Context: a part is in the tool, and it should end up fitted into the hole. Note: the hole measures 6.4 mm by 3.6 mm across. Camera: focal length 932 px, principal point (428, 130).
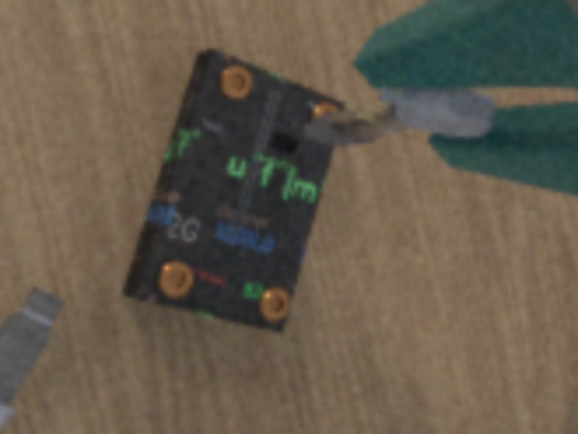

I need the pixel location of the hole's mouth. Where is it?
(285, 143)
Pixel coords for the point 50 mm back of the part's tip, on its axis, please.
(439, 111)
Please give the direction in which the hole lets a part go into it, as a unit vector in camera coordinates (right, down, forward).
[-0.60, 0.03, 0.80]
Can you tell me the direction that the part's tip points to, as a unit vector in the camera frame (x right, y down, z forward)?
[-0.48, 0.07, 0.87]
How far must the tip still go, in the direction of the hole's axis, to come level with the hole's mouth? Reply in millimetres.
10.8 mm
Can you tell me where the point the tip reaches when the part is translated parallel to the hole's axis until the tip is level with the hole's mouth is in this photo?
(291, 135)
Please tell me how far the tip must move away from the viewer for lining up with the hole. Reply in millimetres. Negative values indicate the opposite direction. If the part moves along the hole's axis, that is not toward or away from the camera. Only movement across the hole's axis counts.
-1.5
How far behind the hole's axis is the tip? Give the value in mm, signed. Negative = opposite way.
1.5
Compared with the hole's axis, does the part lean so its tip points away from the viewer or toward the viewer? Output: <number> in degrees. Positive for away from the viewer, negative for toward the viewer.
8
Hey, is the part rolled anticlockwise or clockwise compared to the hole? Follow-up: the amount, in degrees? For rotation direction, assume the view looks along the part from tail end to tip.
Can't tell exactly from this view: probably between 3° anticlockwise and 36° anticlockwise. I'd look again from closer, or from another side.
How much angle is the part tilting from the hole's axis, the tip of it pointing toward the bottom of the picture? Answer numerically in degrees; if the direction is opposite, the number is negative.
3
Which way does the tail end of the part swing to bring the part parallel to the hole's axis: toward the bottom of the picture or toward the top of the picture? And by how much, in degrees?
Down, 3°
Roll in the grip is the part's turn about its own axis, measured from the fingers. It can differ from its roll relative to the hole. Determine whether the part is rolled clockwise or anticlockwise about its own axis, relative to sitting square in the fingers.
Anticlockwise
